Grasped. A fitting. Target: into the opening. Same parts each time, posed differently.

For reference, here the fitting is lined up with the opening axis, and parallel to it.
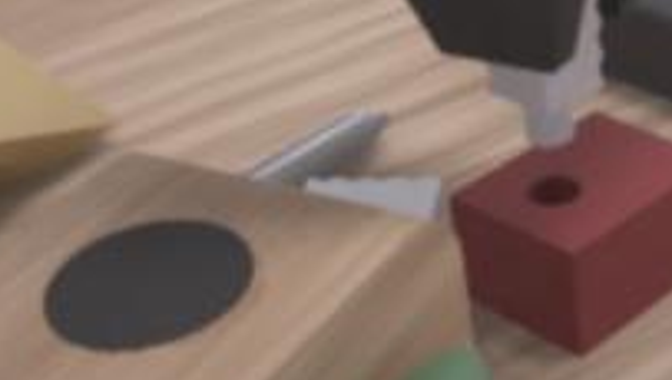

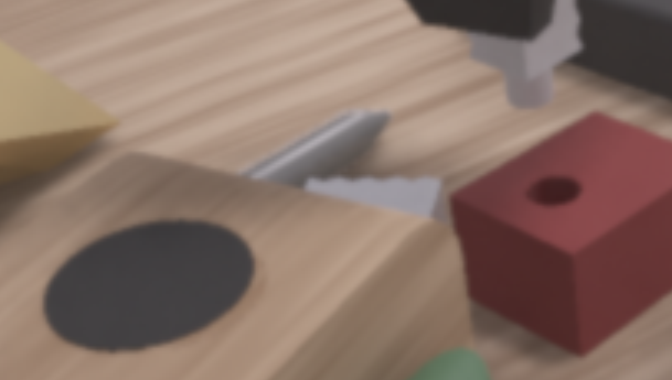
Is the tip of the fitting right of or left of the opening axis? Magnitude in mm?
left, 2.3 mm
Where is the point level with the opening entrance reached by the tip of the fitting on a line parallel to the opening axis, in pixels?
(536, 163)
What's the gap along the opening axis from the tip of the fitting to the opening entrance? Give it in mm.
11.8 mm

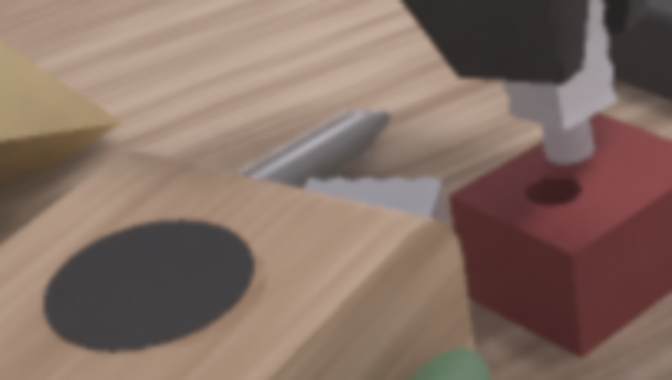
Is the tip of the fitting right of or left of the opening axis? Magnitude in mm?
right, 3.0 mm
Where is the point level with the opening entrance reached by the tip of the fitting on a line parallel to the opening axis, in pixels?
(571, 167)
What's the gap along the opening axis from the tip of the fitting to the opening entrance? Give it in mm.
2.6 mm
